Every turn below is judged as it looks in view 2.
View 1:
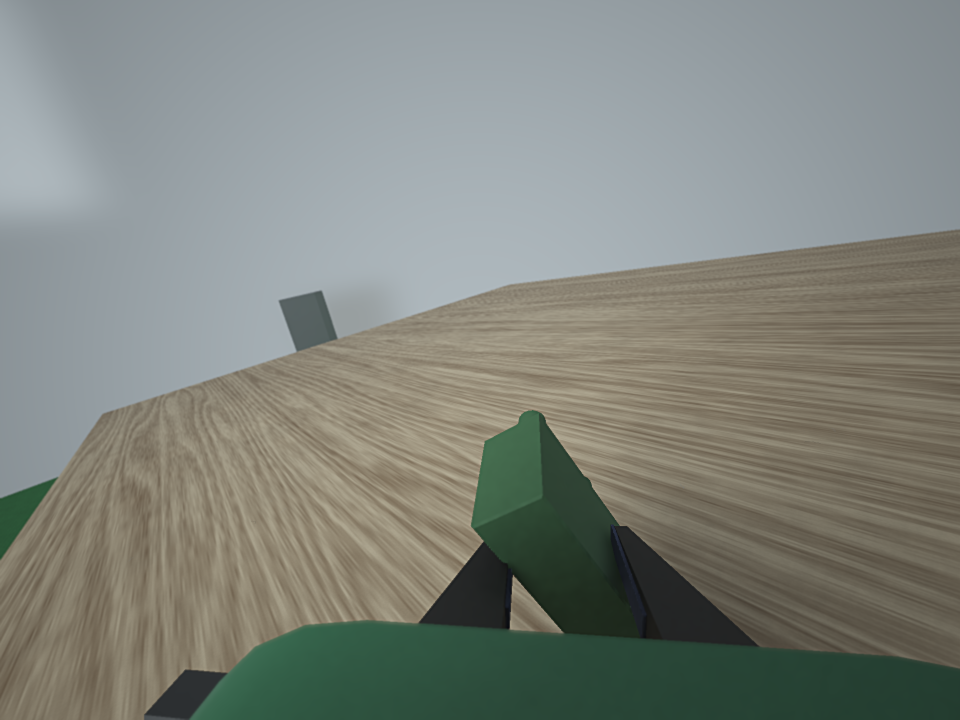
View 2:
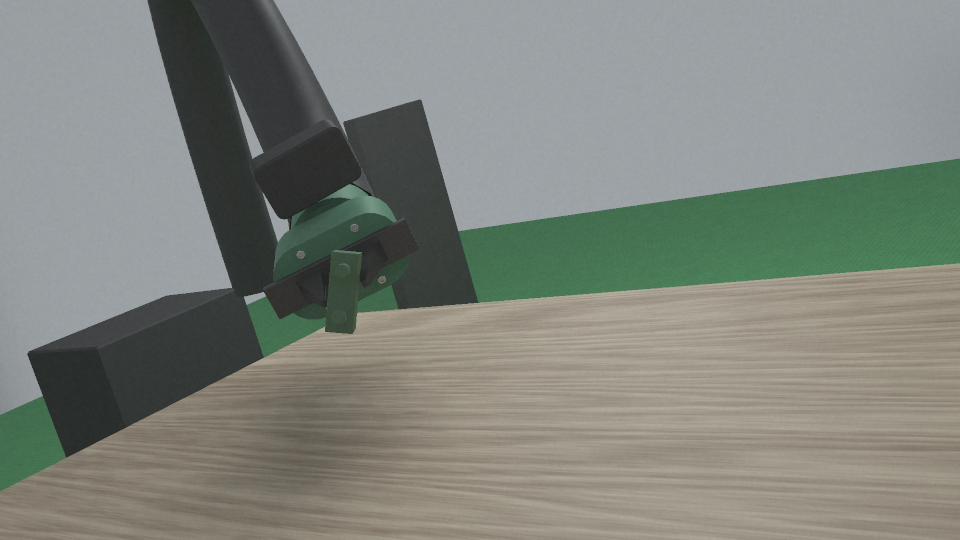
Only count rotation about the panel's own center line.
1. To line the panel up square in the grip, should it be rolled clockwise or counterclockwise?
counterclockwise
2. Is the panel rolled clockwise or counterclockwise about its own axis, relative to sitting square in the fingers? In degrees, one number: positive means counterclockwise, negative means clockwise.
-32
